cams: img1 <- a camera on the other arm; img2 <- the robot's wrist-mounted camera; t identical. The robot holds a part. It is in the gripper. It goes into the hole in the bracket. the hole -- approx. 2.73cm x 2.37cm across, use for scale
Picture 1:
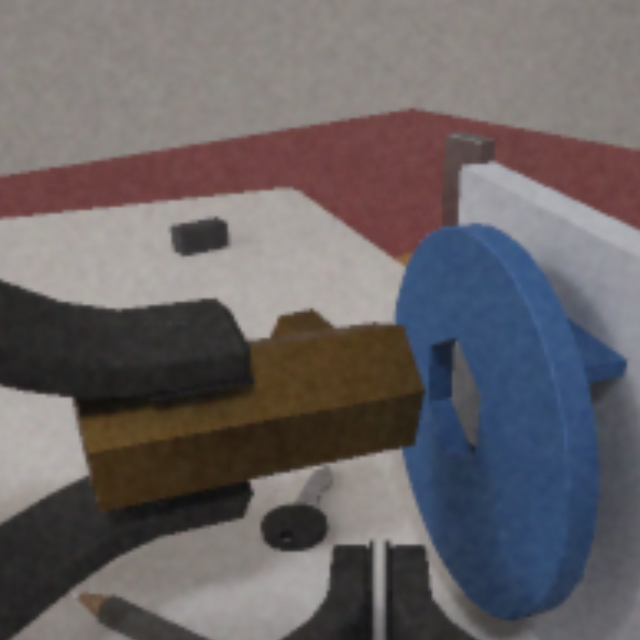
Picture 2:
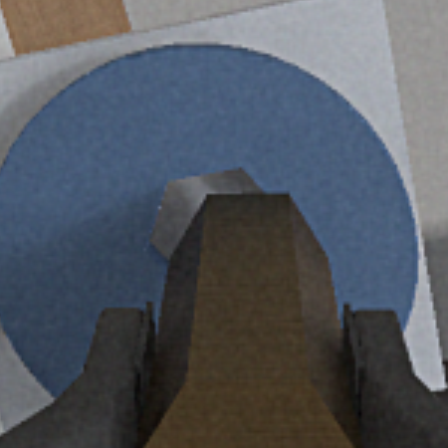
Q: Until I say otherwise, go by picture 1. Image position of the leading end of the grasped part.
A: (394, 382)

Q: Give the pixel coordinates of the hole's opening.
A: (452, 398)

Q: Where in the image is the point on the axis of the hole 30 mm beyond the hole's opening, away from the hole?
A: (311, 424)

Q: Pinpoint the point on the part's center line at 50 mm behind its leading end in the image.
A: (133, 429)

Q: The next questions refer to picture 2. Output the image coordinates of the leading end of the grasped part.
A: (248, 257)

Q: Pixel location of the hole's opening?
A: (218, 237)

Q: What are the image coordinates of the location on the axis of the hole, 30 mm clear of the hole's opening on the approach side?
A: (202, 301)

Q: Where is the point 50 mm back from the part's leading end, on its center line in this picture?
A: (248, 426)

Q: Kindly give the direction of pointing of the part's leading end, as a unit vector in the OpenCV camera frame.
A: [0.00, -0.39, 0.92]

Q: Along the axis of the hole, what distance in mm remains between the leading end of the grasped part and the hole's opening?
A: 13.0 mm

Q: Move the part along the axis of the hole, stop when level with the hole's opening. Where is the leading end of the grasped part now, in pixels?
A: (252, 233)

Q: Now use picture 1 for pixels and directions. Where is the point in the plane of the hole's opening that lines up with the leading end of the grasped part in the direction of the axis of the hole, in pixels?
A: (454, 372)

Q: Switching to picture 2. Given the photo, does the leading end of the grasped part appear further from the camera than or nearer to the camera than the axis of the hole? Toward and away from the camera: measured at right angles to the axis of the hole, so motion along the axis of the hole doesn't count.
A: Nearer

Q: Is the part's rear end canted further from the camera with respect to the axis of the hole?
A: Yes

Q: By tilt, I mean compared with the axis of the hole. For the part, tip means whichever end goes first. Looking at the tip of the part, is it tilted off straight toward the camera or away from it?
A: Toward

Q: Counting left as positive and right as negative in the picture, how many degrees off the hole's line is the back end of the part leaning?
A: -3°

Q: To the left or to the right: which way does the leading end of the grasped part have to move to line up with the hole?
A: Left

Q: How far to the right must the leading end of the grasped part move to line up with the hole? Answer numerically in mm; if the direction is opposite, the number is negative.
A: -5.9

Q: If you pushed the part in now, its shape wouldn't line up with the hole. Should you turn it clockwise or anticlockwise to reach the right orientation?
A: Turn it anticlockwise.

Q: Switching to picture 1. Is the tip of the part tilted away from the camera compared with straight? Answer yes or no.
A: yes
